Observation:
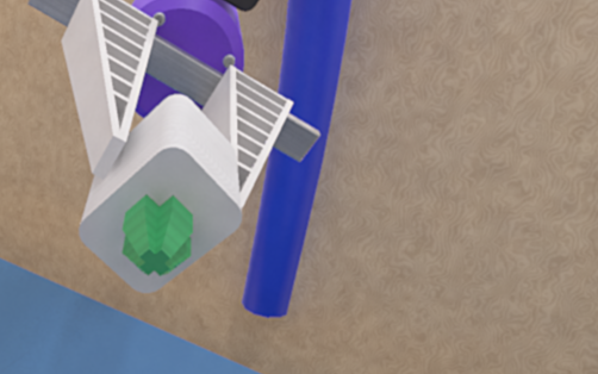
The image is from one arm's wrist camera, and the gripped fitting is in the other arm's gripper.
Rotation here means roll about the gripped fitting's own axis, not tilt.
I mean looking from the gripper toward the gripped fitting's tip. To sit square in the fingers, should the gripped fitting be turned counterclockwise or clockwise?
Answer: clockwise
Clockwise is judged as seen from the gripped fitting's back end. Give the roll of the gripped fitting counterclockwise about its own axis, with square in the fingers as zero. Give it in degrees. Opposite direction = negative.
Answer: 16.7
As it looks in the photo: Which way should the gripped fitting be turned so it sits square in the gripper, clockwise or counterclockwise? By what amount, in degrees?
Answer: 16.7° counterclockwise
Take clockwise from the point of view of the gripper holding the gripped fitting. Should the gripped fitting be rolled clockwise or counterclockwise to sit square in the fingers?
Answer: clockwise
